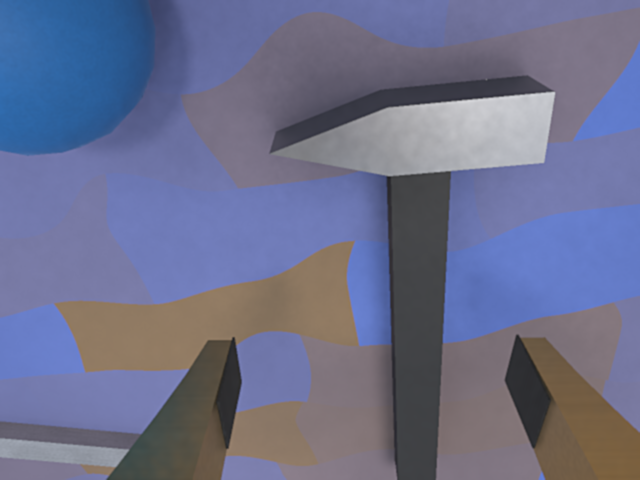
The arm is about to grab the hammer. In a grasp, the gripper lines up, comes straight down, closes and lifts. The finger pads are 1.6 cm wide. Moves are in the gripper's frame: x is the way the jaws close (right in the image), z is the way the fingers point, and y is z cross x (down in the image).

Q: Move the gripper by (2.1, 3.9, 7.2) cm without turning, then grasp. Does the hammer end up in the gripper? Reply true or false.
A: true
